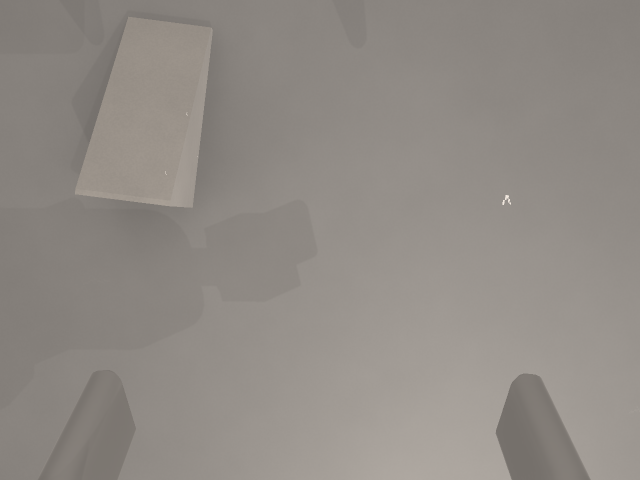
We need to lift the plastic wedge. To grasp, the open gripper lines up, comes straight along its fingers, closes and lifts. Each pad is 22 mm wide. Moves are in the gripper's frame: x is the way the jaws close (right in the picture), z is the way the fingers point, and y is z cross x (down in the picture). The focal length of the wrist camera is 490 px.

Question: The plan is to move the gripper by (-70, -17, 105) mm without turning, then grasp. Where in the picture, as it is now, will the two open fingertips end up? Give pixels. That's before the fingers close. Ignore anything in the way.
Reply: (28, 147) and (244, 149)

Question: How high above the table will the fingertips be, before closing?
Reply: 18 mm

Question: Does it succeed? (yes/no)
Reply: yes
